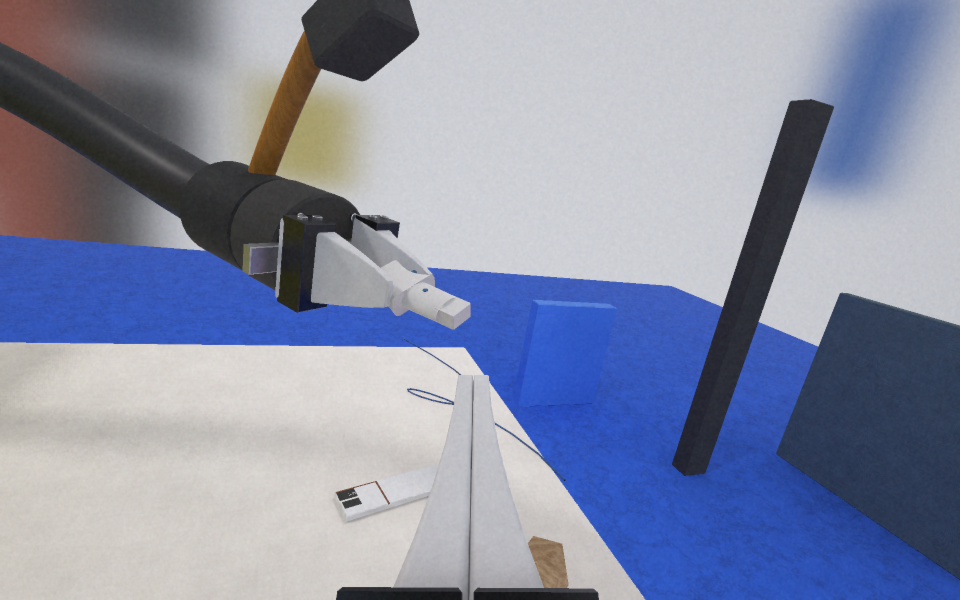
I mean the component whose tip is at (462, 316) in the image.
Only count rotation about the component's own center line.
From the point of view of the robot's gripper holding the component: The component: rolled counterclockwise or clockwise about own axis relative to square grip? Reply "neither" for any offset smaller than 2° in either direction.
clockwise

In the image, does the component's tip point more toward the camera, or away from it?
toward
